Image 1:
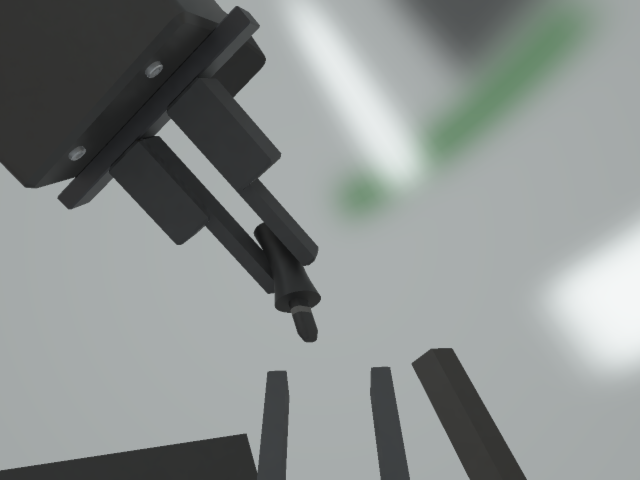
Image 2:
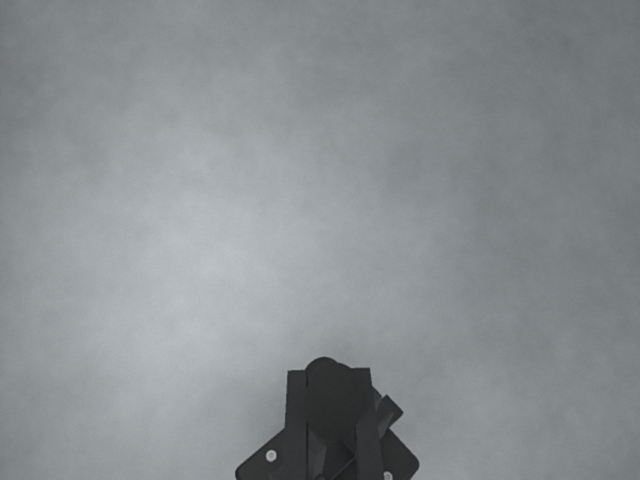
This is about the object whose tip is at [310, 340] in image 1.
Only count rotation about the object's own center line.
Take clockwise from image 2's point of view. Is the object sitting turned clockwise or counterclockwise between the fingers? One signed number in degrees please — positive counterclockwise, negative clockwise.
-10

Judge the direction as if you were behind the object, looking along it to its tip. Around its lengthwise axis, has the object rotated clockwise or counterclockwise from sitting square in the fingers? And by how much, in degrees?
Clockwise, 10 degrees

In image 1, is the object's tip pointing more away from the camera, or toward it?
Toward
